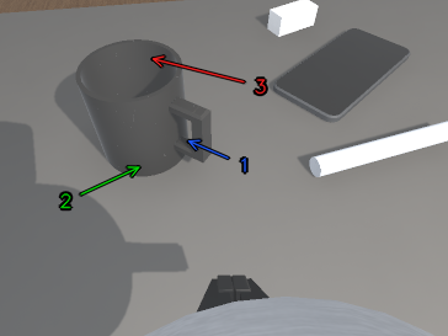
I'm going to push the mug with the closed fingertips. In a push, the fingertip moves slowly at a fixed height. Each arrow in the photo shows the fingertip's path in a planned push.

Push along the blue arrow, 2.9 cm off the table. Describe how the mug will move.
It slides along with almost no turn.
